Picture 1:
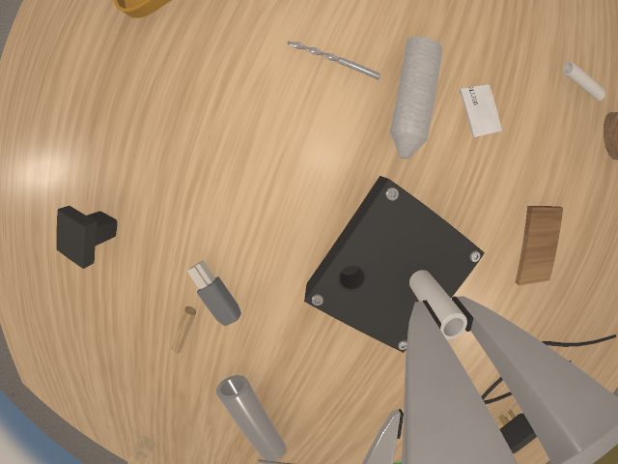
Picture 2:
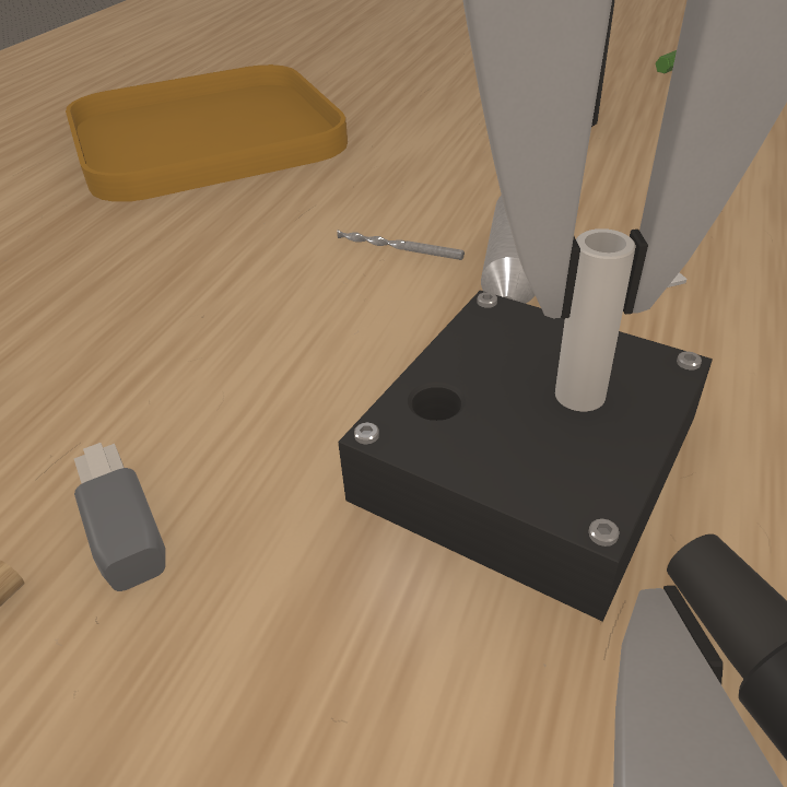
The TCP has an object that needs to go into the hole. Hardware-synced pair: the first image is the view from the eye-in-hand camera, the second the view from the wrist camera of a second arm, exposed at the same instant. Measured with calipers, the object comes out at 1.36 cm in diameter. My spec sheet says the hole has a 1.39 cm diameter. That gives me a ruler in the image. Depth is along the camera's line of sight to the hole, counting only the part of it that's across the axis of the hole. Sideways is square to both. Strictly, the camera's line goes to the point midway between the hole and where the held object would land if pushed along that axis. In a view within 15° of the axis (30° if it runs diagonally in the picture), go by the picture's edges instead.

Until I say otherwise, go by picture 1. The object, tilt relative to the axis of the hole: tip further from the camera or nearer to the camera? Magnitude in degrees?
0 degrees
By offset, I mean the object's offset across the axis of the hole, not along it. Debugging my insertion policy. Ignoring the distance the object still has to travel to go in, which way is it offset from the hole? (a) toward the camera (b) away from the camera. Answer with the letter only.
b
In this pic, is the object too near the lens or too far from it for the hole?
Too far
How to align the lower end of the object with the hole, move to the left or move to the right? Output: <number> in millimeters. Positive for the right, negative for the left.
-33.7
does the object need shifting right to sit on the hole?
no
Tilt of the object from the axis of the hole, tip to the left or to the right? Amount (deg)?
0 degrees
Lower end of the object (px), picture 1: (420,281)
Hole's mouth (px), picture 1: (352,279)
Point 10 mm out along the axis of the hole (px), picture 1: (354,287)
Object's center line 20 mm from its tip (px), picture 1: (432,297)
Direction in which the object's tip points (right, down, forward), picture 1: [0.03, -0.26, 0.97]
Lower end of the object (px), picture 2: (580,394)
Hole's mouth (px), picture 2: (436,400)
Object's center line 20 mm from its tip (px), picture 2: (589,336)
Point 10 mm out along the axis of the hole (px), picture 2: (436,372)
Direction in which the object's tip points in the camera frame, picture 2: [0.04, 0.76, 0.65]
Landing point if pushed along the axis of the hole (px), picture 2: (579,398)
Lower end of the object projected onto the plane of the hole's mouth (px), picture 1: (419,279)
